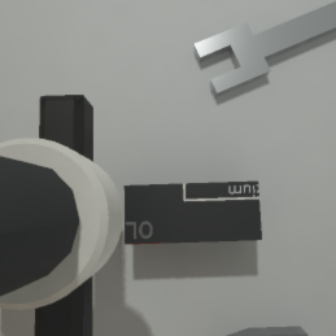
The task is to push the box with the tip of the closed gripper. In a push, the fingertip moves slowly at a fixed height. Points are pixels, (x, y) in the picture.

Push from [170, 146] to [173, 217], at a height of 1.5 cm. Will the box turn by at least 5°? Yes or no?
Yes
